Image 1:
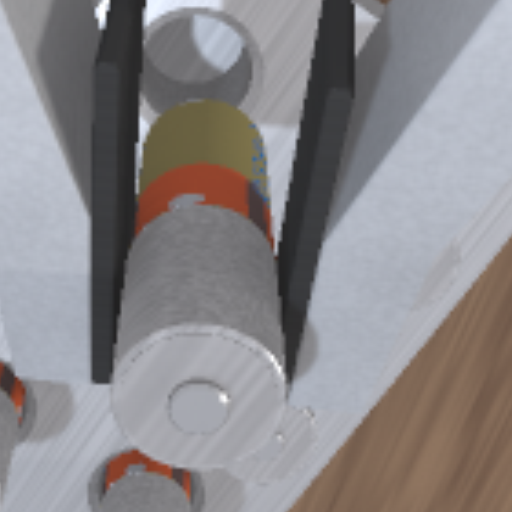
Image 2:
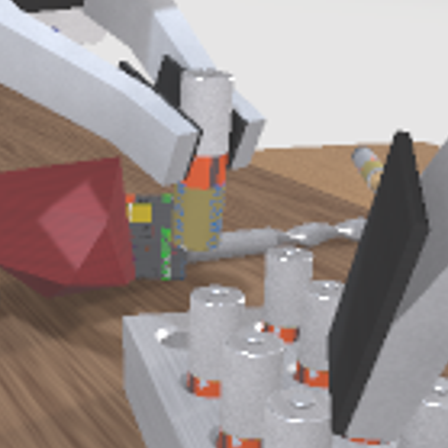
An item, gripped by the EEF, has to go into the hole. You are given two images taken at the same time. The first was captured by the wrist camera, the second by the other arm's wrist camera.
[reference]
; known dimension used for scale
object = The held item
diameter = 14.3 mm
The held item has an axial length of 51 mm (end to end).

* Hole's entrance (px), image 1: (194, 74)
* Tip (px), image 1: (203, 155)
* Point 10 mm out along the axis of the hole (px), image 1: (195, 94)
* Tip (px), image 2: (195, 243)
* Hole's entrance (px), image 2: (187, 337)
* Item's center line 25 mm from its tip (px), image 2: (201, 160)
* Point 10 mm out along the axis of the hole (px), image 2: (188, 306)
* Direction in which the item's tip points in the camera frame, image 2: [-0.08, 0.87, 0.49]
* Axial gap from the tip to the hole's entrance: 30 mm
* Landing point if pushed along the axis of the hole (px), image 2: (192, 338)
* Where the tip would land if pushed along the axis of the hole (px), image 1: (200, 85)

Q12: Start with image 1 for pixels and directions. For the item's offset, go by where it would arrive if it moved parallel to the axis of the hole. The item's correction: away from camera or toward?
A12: Toward the camera.

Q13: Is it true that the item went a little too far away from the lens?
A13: Yes

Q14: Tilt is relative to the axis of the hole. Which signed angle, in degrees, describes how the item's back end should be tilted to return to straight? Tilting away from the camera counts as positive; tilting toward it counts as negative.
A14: -4°

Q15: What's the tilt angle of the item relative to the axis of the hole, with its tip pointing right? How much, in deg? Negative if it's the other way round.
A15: 2

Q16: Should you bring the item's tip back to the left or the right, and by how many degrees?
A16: The left, 2°
